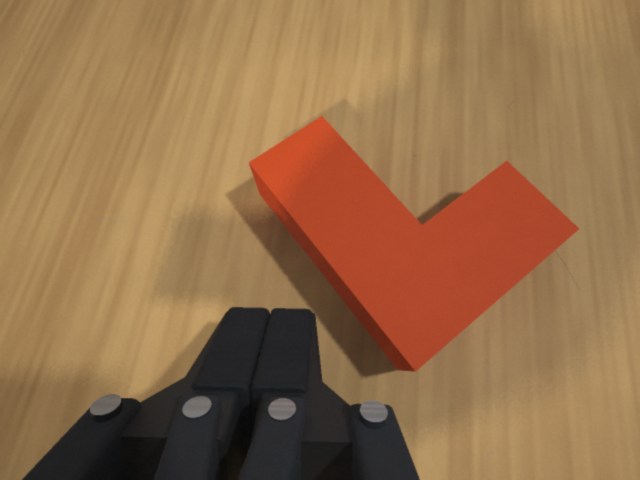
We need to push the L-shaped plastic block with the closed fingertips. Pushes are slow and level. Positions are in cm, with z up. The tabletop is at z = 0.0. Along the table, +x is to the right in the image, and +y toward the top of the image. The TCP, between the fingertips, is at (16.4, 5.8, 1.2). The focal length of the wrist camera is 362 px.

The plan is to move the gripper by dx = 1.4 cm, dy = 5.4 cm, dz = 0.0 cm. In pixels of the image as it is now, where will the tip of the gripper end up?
(322, 170)

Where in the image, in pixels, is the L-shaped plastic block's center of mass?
(398, 240)

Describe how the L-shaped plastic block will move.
It slides, and turns clockwise by about 35° (seen from above).

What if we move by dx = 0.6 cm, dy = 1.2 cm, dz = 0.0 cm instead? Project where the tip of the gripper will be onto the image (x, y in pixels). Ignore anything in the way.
(293, 301)

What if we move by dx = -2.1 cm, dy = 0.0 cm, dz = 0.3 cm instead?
(189, 345)

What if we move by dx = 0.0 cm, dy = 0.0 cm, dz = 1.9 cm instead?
(261, 342)

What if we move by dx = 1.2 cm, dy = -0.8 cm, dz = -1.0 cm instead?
(315, 378)
